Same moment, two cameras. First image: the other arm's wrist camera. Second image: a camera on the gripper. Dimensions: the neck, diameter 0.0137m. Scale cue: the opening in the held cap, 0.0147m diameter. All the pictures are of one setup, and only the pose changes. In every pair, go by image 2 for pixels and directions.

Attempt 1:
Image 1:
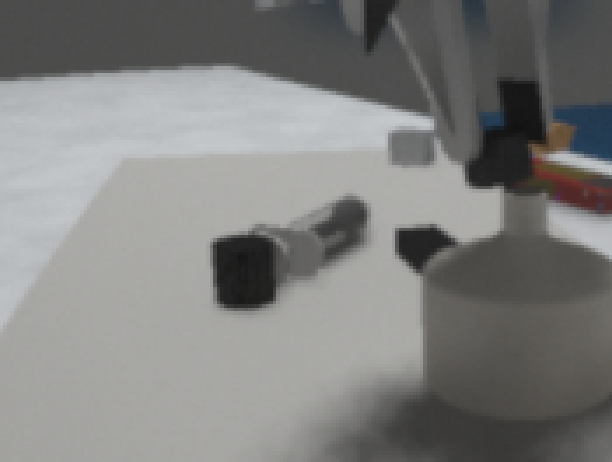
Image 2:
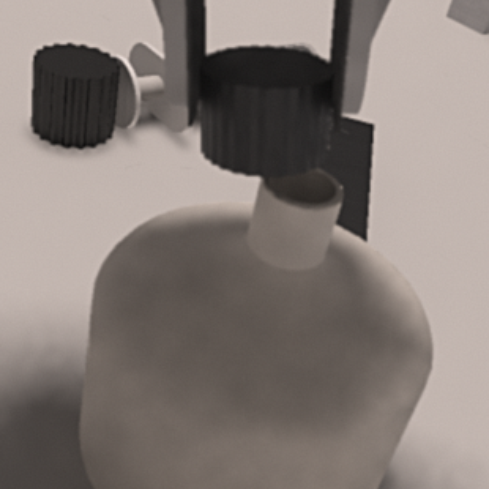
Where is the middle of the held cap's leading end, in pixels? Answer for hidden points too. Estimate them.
(264, 148)
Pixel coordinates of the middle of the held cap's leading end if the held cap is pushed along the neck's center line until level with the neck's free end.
(260, 167)

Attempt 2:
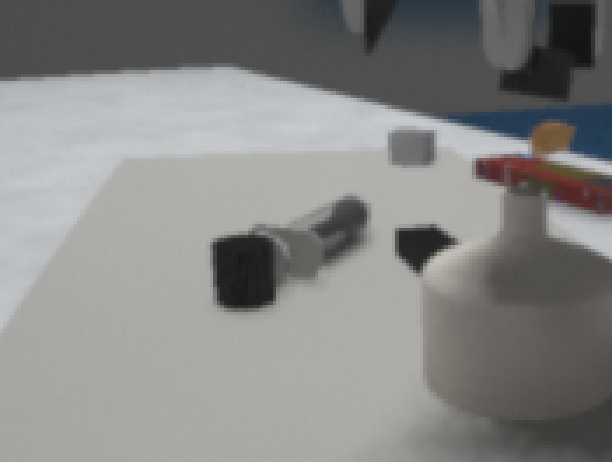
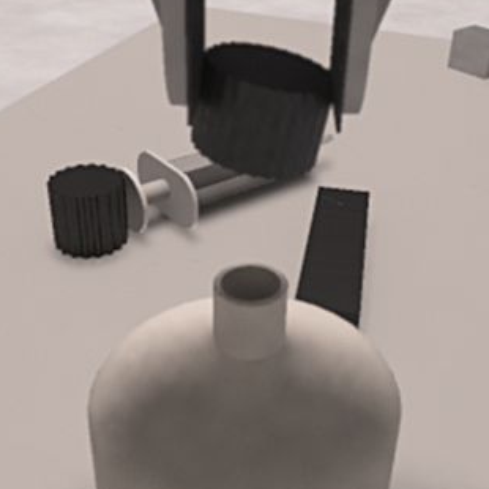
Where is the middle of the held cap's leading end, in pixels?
(254, 147)
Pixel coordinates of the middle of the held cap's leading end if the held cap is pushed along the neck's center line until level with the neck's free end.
(249, 291)
